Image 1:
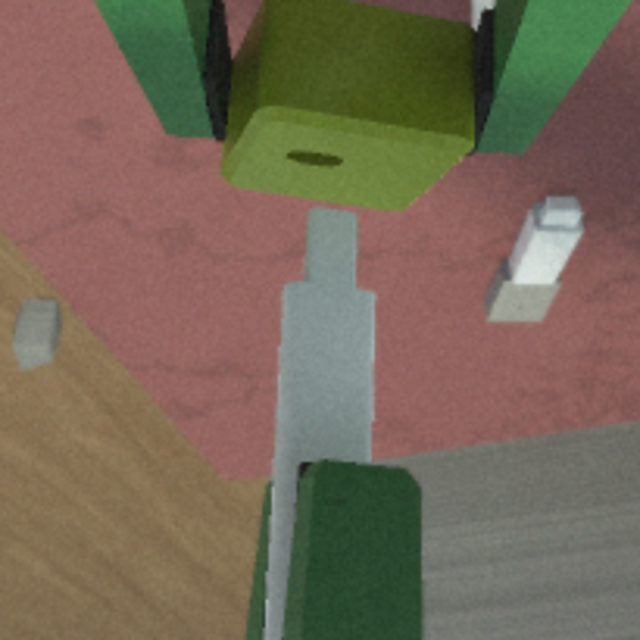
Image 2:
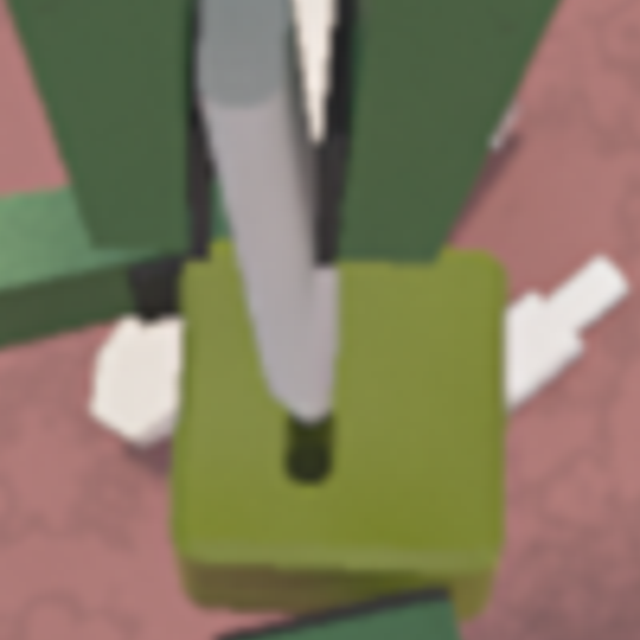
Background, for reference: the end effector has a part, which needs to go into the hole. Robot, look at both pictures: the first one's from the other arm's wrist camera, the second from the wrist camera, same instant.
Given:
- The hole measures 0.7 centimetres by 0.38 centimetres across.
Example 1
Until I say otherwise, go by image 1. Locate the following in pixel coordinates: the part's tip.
(332, 213)

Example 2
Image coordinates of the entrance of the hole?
(314, 159)

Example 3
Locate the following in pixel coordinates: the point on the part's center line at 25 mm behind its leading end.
(324, 420)

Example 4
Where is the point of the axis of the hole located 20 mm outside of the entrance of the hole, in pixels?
(304, 320)

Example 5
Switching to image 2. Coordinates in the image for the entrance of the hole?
(309, 443)

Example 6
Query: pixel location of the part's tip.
(311, 380)

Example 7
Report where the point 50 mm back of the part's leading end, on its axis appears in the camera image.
(252, 64)

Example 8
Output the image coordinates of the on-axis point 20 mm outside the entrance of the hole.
(308, 349)

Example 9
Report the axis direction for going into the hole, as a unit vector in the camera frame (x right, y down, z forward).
[0.10, 0.32, 0.94]

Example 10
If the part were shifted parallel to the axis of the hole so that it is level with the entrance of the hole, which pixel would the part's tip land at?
(312, 410)

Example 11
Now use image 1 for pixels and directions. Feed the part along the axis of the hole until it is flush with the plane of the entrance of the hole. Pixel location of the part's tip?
(335, 162)

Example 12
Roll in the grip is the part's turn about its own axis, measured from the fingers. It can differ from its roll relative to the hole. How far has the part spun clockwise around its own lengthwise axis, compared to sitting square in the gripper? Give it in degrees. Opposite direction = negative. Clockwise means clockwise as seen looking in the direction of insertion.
0

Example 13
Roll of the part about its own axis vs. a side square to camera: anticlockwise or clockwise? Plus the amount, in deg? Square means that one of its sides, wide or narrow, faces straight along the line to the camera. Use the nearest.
Can't tell exactly from this view: somewhere between 32° clockwise and 3° clockwise. I'd look again from closer, or from another side.

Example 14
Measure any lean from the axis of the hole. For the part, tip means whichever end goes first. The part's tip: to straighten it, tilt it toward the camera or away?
Toward, by 3°.
